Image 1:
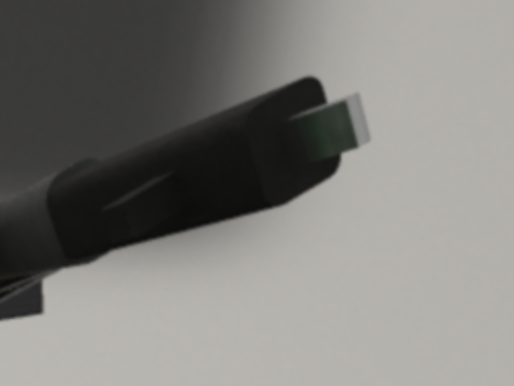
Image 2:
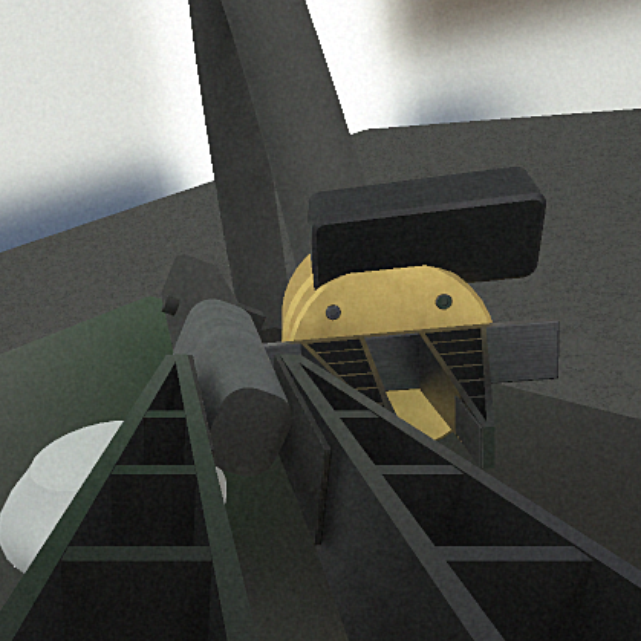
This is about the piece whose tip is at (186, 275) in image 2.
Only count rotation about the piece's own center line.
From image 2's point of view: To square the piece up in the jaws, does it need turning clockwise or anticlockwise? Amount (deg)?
Anticlockwise, 20°
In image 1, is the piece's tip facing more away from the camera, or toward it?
Toward
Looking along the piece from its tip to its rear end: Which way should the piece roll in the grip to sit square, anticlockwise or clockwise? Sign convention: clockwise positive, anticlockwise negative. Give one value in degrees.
20
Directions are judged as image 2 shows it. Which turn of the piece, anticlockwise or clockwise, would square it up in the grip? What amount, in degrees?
Anticlockwise, 20°
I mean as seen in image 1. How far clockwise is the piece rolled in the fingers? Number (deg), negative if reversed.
-20
